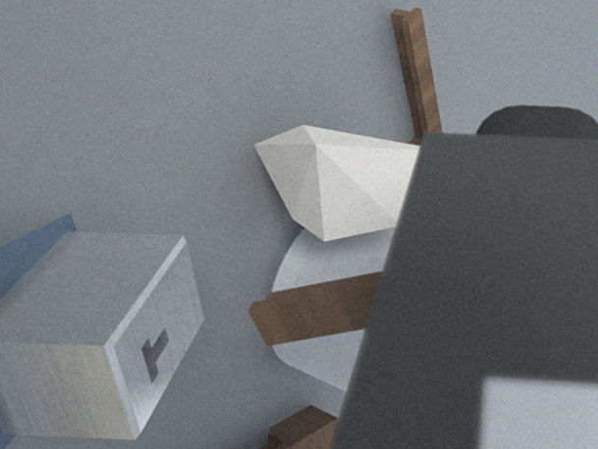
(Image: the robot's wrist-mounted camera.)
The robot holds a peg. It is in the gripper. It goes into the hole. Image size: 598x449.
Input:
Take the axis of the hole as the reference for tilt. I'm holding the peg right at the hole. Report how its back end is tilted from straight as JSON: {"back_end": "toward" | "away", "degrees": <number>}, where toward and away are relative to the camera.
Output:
{"back_end": "toward", "degrees": 12.0}
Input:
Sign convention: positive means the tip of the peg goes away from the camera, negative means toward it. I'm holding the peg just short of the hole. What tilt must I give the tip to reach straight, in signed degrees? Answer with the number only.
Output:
-12.0
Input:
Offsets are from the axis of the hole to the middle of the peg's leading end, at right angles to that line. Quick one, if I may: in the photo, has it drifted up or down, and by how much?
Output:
Up, 6 mm
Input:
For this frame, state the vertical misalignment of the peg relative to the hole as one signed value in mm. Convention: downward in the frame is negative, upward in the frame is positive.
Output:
+6 mm
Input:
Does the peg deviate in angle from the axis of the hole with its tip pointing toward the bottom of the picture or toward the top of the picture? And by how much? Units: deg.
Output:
Down, 11.1°
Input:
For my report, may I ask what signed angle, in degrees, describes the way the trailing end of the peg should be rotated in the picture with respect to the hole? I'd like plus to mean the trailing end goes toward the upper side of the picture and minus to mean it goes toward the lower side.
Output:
-11.1°
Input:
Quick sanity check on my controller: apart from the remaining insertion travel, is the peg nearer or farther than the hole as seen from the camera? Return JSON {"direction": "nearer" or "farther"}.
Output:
{"direction": "nearer"}
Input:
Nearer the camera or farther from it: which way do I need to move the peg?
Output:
Farther from it.
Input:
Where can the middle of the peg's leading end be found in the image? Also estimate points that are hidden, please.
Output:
[264, 313]
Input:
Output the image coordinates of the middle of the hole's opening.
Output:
[157, 349]
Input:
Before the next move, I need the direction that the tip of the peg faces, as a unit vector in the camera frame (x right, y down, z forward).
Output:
[-0.96, 0.20, 0.18]
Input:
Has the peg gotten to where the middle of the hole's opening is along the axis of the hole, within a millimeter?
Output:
No
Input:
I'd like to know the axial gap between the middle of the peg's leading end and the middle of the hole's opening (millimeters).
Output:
17 mm
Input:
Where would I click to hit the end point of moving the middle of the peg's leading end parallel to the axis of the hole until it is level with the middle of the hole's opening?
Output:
[157, 309]
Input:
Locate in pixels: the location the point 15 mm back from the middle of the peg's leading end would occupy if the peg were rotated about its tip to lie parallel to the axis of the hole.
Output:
[357, 317]
